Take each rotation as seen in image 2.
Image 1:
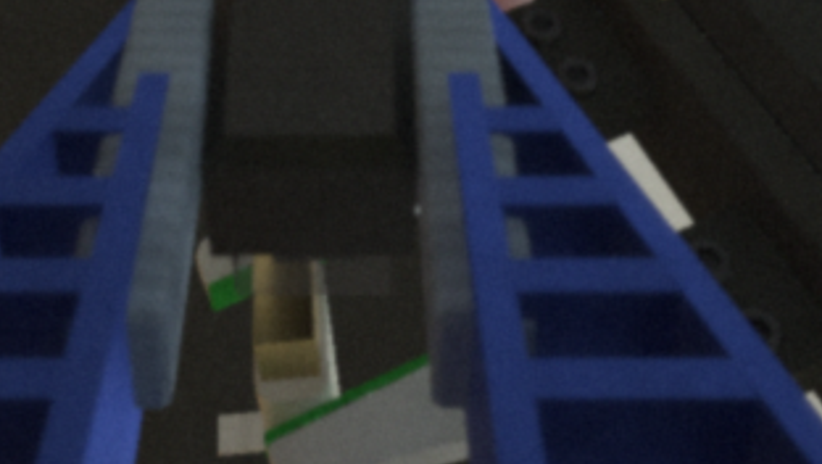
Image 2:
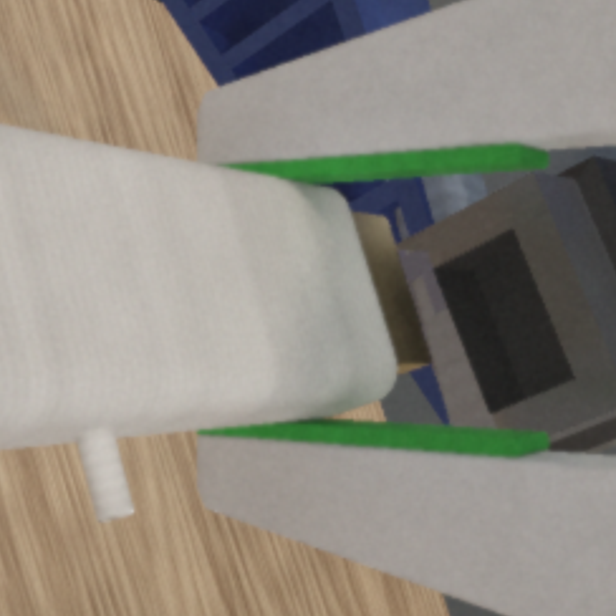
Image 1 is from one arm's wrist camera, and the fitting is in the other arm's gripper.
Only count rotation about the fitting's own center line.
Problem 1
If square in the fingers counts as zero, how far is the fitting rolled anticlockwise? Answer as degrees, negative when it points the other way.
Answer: 20

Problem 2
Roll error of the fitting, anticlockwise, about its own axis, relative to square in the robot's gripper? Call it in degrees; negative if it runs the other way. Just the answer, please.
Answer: 20
